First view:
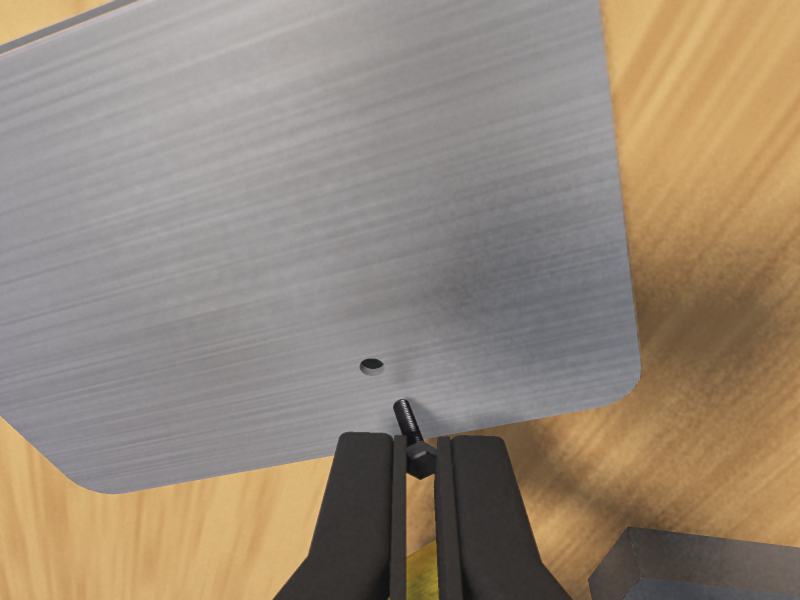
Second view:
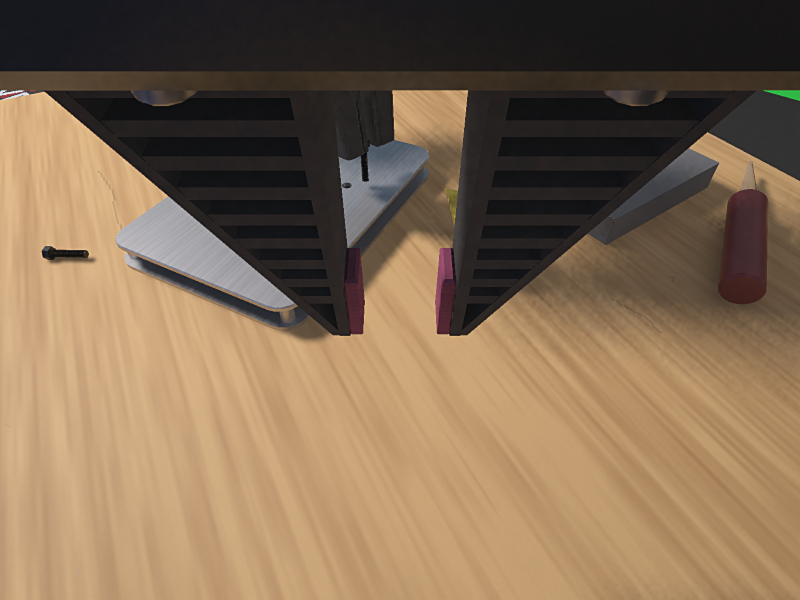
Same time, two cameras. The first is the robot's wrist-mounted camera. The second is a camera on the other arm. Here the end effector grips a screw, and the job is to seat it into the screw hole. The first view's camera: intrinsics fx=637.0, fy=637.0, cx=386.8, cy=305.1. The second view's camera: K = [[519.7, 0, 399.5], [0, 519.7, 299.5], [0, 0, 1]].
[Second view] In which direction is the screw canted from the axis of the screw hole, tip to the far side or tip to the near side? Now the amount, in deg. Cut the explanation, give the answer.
Near side, 20°
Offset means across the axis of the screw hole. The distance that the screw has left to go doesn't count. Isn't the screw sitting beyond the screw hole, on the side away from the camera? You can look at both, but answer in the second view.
No
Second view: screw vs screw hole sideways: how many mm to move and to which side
7.8 mm, left
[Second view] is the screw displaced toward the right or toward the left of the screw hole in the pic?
toward the right
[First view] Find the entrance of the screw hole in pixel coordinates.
[372, 367]
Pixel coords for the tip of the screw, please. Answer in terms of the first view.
[401, 405]
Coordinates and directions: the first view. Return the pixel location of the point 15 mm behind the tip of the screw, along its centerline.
[421, 461]
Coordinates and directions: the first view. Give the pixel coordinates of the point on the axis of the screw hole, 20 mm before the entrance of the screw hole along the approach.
[364, 467]
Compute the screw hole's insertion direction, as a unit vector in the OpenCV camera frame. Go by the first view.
[0.04, -0.64, 0.76]
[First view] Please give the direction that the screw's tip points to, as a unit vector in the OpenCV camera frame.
[-0.18, -0.41, 0.90]
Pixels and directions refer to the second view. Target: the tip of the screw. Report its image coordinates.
[365, 181]
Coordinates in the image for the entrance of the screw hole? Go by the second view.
[346, 185]
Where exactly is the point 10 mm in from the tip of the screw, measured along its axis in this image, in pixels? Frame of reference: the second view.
[363, 156]
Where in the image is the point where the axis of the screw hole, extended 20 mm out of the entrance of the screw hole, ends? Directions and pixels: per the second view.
[342, 141]
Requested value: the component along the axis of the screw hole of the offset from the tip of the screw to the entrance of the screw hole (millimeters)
2.8 mm
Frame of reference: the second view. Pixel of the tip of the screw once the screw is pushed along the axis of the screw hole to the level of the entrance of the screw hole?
[365, 186]
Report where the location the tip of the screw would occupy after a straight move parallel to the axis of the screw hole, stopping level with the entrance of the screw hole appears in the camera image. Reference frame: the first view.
[401, 393]
